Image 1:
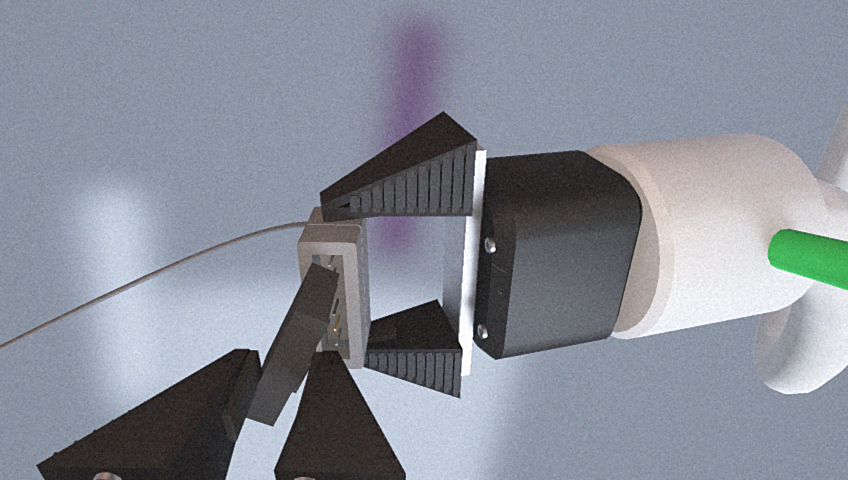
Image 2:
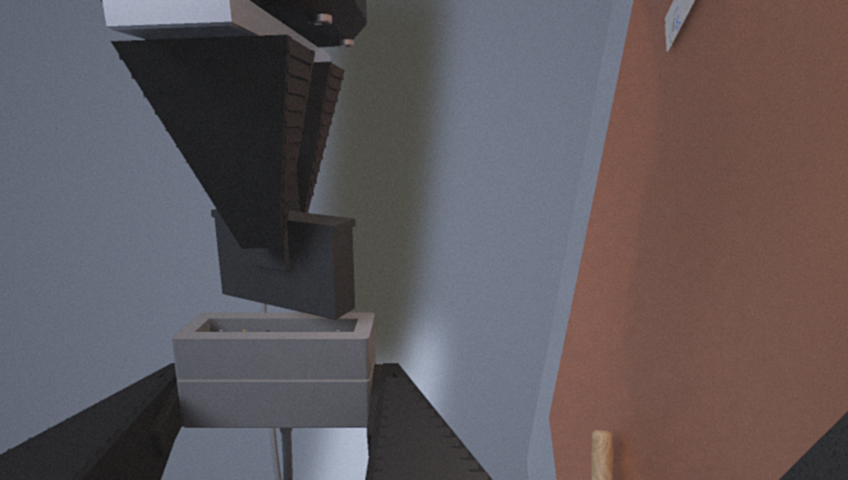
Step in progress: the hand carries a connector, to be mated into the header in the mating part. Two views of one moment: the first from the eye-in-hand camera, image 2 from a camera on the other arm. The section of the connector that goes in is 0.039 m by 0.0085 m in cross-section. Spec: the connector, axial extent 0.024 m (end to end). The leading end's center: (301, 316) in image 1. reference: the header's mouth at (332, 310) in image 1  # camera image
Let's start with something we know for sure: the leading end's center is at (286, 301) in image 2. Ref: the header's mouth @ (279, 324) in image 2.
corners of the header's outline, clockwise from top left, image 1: (311, 254), (342, 255), (350, 359), (322, 358)
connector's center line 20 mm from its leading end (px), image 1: (286, 361)
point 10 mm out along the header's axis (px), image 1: (326, 330)
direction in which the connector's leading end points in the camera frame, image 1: [-0.02, -0.48, 0.88]
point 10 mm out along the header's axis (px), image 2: (276, 287)
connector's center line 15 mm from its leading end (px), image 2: (282, 248)
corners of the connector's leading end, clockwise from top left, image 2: (222, 294), (245, 285), (355, 308), (335, 320)
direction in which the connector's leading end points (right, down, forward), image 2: [0.00, 0.97, 0.26]
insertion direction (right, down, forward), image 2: [0.00, 0.97, 0.23]
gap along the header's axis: 3.1 mm
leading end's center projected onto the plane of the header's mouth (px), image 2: (287, 312)
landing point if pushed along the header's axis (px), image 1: (303, 310)

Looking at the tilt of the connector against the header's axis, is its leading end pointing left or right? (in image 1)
left

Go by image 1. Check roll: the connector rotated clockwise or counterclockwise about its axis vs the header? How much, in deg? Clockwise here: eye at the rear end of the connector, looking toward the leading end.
clockwise, 27.0°

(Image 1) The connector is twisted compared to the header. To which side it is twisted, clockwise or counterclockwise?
Clockwise

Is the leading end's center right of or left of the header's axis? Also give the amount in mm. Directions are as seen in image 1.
left, 8.3 mm

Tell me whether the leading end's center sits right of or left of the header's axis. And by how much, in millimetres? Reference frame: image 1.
left, 8.3 mm

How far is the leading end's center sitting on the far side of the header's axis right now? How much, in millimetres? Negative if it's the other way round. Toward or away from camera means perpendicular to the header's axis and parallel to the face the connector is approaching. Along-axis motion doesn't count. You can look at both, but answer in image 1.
+3.1

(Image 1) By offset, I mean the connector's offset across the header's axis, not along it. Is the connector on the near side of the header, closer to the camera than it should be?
No

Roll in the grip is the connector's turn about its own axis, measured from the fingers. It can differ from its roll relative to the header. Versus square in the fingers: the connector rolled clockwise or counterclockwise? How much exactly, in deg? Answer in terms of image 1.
clockwise, 27.0°
